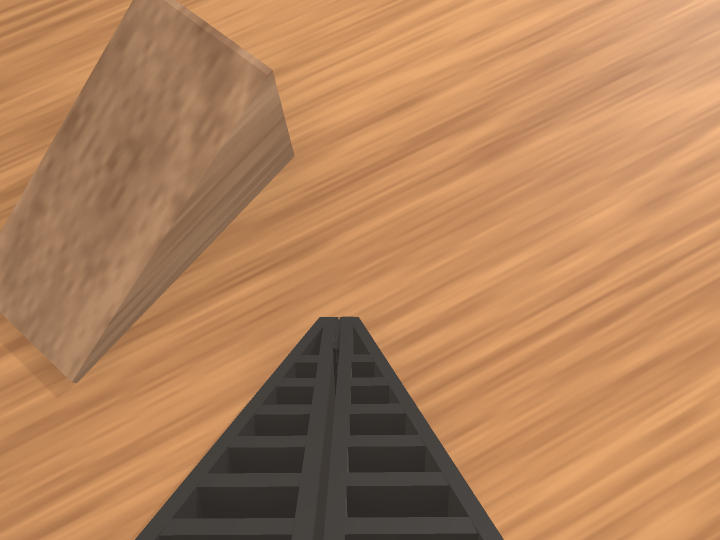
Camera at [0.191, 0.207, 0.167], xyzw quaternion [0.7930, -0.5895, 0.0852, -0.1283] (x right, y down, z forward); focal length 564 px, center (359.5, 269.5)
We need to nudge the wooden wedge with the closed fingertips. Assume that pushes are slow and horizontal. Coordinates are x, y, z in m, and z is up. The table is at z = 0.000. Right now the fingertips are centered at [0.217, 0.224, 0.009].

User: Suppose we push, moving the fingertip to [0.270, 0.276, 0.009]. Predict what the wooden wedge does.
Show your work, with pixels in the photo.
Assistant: The push goes from [339, 339] to [234, 137].
In the photo, it goes mostly up.
The center of mass is at [155, 166]. Projected to the push's height, it's at [162, 175].
The push's line passes right of the center of mass.
Pushing up, right of the center of mass, turns it counterclockwise.
Answer: It slides, and turns counterclockwise by about 20° (seen from above).

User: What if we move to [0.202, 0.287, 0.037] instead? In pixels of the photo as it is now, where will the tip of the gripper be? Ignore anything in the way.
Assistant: [64, 304]

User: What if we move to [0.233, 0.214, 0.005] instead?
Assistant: [387, 301]
